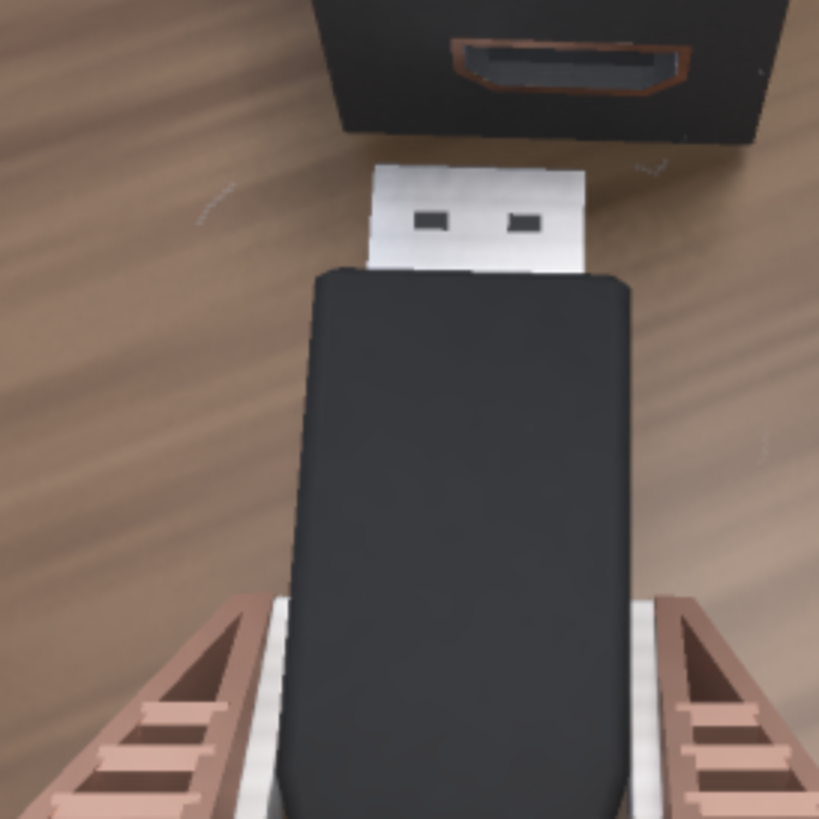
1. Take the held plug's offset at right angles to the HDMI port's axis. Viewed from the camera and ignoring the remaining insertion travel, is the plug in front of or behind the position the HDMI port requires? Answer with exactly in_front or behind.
behind
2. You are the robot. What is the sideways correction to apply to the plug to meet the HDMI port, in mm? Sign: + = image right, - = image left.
+5.9 mm
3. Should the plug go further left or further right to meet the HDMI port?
right
